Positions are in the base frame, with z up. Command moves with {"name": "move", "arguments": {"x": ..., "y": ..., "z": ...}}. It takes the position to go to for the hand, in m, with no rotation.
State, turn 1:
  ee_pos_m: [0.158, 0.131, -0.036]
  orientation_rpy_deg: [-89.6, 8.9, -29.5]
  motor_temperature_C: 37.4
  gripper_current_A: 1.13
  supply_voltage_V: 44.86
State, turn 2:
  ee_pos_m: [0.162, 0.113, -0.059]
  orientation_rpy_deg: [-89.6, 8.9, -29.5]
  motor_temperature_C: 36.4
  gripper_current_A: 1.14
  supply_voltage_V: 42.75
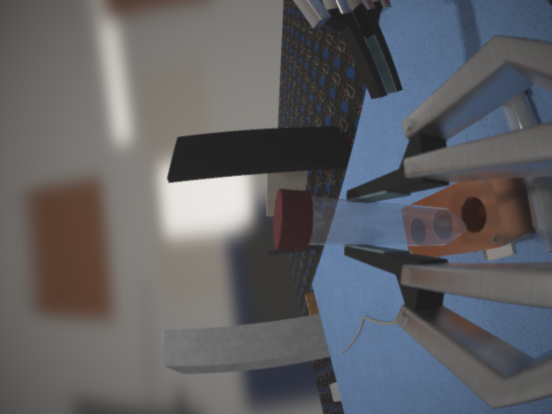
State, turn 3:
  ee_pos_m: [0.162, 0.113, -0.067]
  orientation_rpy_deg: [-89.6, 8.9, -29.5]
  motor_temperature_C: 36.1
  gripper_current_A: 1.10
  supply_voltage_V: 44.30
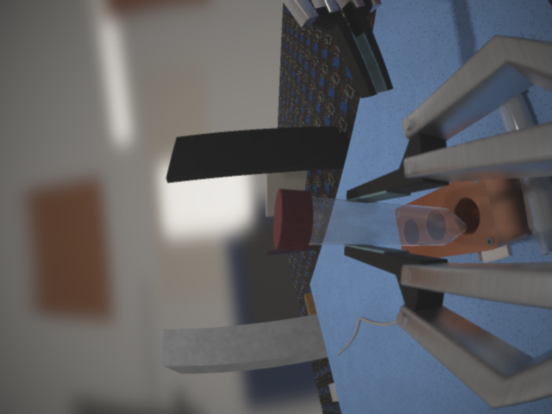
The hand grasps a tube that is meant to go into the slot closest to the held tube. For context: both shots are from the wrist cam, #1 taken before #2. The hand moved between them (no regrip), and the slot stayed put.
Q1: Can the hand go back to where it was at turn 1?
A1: {"name": "move", "arguments": {"x": 0.158, "y": 0.131, "z": -0.036}}

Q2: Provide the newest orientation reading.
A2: [-89.6, 8.9, -29.5]
